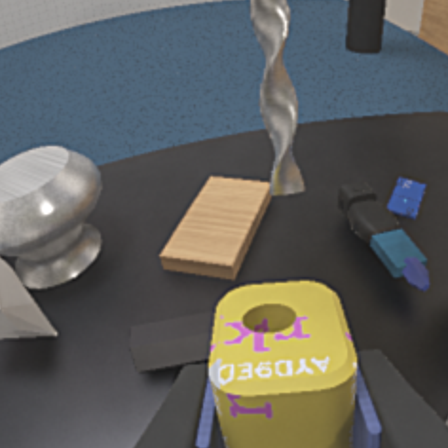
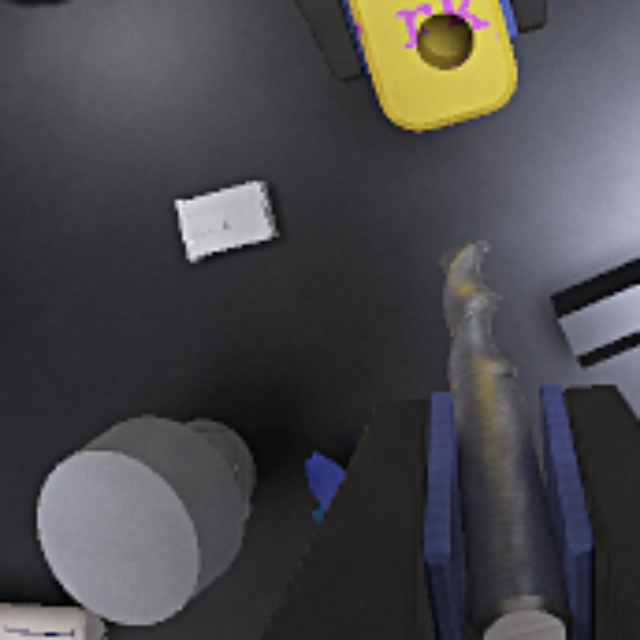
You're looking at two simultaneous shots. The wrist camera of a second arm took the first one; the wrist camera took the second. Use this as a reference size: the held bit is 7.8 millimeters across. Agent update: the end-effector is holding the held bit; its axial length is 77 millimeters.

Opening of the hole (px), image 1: (269, 317)
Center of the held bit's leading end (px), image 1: (287, 192)
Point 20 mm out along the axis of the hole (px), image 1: (259, 201)
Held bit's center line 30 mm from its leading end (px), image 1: (273, 52)
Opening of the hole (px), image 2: (445, 41)
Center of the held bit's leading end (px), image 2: (464, 253)
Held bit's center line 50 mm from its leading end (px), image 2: (493, 439)
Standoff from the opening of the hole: 11.9 mm
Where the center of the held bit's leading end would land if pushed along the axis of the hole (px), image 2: (464, 229)
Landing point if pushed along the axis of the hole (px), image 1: (290, 242)
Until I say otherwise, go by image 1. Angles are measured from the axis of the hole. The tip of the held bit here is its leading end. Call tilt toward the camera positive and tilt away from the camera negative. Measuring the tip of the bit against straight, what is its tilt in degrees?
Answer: +3°
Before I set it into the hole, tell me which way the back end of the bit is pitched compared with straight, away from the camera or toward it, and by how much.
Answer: Away from the camera by 3°
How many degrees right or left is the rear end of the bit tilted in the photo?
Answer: 2° left.
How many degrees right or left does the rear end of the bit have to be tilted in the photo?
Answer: 2° right.
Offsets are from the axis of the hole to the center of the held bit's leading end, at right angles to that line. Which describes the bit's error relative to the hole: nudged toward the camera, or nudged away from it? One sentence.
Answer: It's nudged away from the camera.
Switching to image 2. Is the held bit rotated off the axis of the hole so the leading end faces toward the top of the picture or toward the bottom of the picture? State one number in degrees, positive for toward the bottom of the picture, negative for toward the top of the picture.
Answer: -3
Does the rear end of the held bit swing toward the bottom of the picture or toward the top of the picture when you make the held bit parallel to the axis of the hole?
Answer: Up
